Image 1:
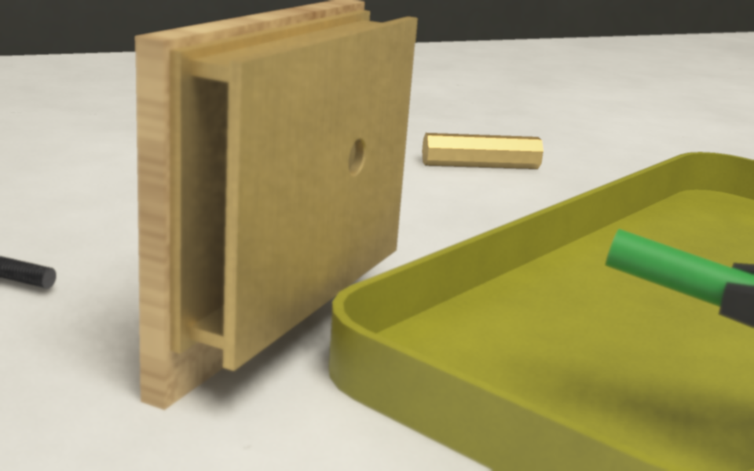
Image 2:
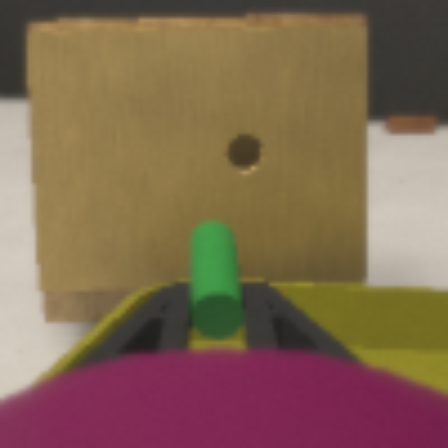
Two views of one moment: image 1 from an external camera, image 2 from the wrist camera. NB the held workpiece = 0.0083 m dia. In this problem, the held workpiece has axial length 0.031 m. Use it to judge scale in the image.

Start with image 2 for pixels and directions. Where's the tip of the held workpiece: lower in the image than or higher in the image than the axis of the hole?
lower
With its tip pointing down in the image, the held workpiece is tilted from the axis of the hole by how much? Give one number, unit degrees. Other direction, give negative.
-8
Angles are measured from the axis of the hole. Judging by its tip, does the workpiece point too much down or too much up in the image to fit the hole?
up
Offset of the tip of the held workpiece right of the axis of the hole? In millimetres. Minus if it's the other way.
-8
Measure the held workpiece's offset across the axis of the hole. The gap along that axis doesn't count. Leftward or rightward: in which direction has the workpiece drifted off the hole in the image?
Leftward
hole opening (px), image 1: [357, 157]
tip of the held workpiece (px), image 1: [612, 247]
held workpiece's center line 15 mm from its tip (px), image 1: [682, 271]
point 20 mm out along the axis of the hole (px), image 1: [433, 173]
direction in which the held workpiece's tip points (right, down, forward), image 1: [-0.89, -0.34, 0.31]
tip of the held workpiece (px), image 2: [213, 242]
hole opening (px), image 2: [244, 152]
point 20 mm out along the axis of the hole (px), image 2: [247, 167]
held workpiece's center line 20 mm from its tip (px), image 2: [216, 288]
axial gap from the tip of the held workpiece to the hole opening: 65 mm
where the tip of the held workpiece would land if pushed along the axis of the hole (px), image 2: [212, 175]
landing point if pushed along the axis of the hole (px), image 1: [340, 187]
